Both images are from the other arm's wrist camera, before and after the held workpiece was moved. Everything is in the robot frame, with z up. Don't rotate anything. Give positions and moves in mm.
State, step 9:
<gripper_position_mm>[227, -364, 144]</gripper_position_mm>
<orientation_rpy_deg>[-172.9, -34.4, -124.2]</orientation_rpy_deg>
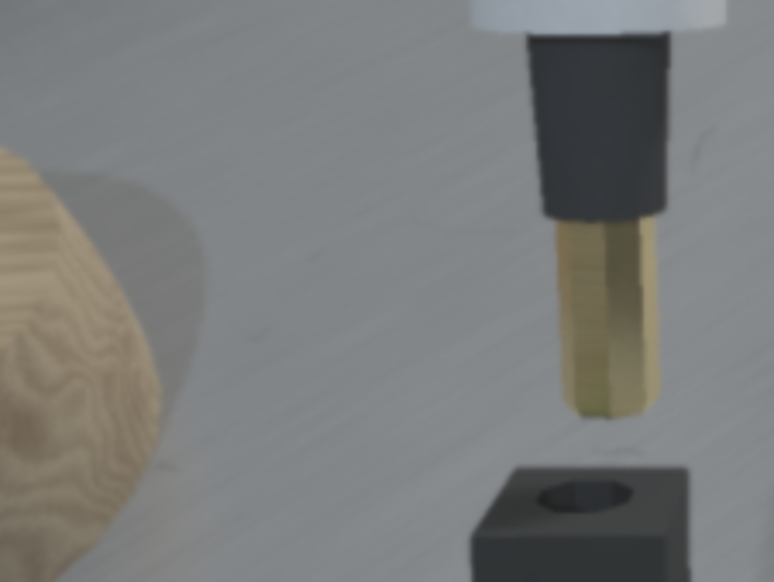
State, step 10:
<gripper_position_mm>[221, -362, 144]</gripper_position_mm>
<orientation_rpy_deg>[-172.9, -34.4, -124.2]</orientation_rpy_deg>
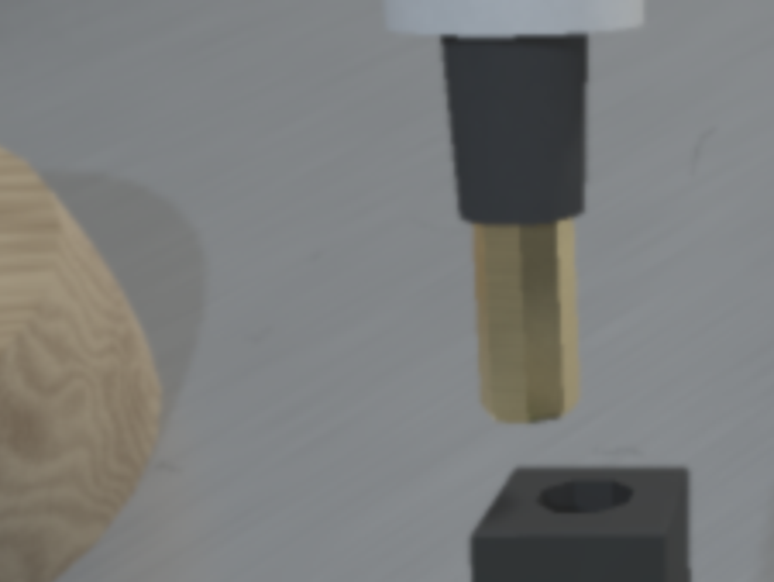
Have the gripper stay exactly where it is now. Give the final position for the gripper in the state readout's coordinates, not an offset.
[221, -362, 144]
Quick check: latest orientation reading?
[-172.9, -34.4, -124.2]
